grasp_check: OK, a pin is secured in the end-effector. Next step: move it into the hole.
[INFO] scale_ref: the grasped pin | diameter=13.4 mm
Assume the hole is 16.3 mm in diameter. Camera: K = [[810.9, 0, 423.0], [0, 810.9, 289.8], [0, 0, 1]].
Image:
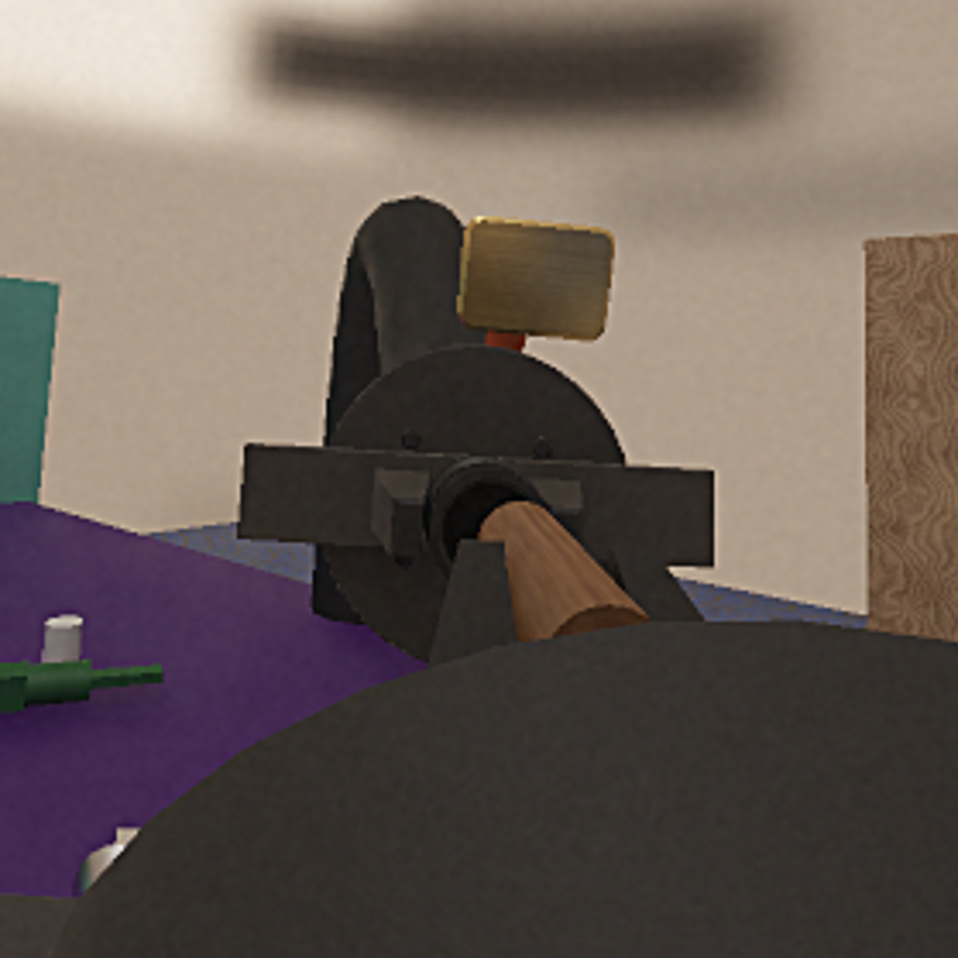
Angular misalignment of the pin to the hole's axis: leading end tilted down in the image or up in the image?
up
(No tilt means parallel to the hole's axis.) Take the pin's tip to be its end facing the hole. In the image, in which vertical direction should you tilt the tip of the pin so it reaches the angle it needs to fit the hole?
Down
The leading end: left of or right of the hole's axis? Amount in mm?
right, 4.2 mm
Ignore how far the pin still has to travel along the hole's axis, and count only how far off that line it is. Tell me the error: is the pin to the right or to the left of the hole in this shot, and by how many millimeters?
To the right, 4.2 millimeters
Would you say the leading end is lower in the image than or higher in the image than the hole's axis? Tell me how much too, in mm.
lower, 0.8 mm
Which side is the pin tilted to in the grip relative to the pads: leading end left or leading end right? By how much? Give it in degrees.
left, 4°
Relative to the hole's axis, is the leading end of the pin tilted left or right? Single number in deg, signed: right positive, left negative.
-5
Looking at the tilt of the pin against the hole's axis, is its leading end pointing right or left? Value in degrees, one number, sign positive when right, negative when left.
-5
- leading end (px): (520, 544)
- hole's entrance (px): (491, 533)
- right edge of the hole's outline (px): (539, 533)
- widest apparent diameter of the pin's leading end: 86 px
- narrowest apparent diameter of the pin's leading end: 83 px
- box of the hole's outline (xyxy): [442, 483, 539, 584]
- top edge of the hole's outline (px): (490, 483)
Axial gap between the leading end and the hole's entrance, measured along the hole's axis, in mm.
Unclear when looking along the axis: roughly 0 to 13 mm. A look from the side would help.
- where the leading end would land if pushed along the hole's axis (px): (516, 538)
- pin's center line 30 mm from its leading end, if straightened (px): (542, 578)
